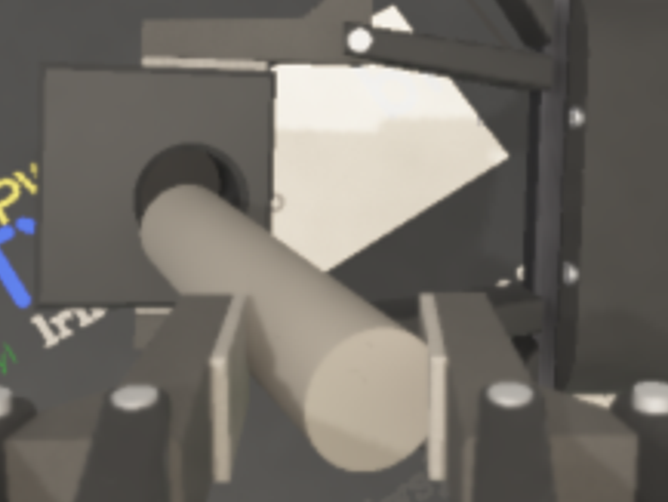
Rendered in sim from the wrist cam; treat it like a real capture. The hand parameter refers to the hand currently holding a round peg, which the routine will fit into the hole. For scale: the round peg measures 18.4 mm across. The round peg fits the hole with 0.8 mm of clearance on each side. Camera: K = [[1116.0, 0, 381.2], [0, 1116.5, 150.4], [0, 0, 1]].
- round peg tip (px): (186, 230)
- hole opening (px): (191, 199)
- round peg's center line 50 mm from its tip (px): (261, 298)
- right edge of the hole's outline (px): (241, 198)
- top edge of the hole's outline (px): (191, 150)
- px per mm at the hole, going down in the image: 4.9
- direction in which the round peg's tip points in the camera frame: [-0.40, -0.15, 0.90]
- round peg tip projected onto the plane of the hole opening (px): (185, 228)
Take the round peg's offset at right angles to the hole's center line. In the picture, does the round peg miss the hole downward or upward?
It misses downward in the picture.
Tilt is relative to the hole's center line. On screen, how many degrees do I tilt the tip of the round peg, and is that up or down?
6°, down
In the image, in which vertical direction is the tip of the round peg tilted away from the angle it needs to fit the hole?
Up
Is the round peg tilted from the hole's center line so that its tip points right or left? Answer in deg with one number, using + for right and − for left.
-9
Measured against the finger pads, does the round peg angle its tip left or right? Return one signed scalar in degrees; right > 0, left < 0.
-22
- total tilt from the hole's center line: 11 degrees
